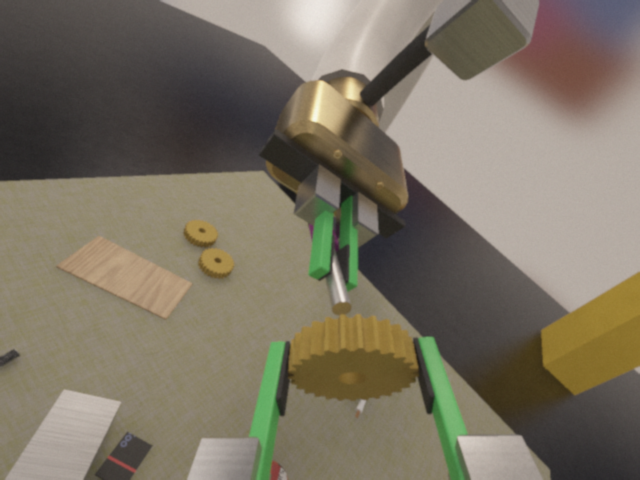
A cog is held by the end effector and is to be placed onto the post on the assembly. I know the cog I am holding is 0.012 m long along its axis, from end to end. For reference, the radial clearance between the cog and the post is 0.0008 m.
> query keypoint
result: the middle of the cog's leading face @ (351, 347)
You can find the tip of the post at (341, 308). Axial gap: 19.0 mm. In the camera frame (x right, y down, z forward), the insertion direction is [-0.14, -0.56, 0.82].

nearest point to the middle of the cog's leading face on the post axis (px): (351, 344)

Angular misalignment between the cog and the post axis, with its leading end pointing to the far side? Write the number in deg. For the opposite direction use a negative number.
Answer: -9

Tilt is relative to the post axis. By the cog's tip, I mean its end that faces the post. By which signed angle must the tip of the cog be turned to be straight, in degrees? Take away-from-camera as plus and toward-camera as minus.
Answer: +9°
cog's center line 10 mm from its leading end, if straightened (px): (356, 370)

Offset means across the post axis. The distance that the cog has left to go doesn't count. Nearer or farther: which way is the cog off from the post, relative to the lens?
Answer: Farther

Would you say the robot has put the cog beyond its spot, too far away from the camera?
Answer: Yes

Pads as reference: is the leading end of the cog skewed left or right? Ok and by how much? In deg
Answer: 0°
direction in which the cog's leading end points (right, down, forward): [0.01, -0.71, 0.71]
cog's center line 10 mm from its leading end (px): (352, 372)
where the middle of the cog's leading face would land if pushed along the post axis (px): (341, 311)

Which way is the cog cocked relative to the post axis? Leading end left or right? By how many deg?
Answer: 11° right

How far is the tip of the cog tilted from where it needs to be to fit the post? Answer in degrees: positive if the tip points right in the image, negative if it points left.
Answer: +11°
